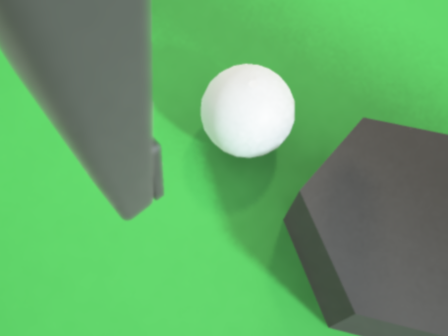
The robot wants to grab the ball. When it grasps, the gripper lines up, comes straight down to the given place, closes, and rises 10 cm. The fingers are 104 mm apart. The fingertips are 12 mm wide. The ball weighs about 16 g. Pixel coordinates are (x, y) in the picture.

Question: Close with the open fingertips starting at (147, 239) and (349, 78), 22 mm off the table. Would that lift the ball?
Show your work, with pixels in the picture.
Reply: Way in: clear.
The fingers overlap it by 11 mm from their tips.
They only catch its edge, so the first finger pushes it aside.
Answer: No
